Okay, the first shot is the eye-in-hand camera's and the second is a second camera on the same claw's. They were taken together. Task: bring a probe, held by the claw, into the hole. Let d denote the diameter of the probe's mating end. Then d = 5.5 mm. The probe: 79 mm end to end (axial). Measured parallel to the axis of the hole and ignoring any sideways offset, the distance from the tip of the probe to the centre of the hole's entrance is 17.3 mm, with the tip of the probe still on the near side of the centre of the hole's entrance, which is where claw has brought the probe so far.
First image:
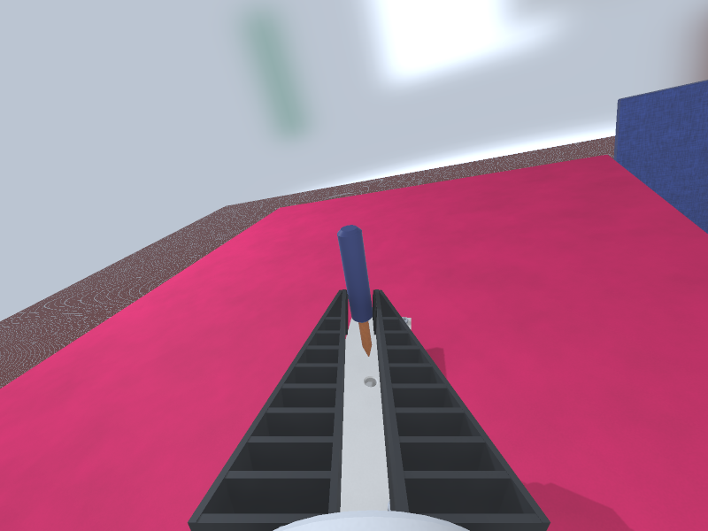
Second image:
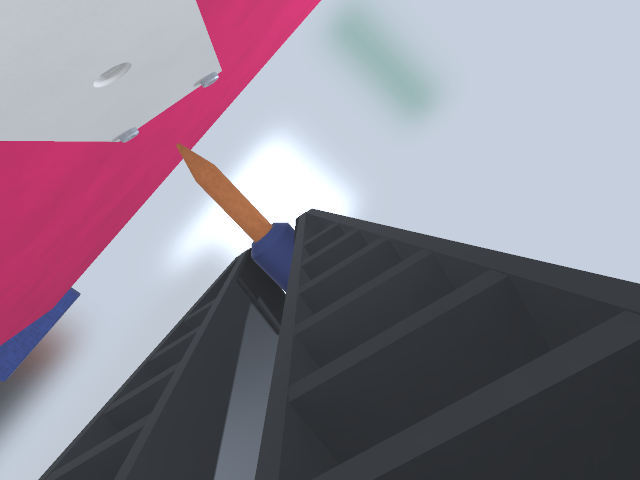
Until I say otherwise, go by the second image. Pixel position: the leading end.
(177, 144)
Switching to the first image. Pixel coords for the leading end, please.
(368, 356)
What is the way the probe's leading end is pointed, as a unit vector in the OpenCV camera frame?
[0.14, 0.88, 0.46]
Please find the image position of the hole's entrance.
(370, 381)
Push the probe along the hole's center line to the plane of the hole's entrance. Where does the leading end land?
(368, 378)
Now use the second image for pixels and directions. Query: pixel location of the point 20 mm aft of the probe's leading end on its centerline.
(242, 212)
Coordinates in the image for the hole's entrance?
(112, 75)
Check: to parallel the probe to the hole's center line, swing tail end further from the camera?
yes
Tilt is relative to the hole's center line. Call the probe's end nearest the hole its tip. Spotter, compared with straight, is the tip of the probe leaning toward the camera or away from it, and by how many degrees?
Away from the camera, 3°
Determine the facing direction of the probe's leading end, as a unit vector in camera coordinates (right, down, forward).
[-0.66, -0.72, -0.23]
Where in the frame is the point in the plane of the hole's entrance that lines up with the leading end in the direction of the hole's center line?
(123, 71)
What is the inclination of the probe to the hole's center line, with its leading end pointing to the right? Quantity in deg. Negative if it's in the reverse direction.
-7
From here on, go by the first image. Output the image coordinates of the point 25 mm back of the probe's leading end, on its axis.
(363, 321)
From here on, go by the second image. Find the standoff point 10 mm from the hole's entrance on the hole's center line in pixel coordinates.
(145, 118)
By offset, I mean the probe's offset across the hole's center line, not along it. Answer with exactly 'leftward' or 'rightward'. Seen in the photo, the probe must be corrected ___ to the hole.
leftward
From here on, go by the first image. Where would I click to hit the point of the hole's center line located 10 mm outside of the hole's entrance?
(371, 368)
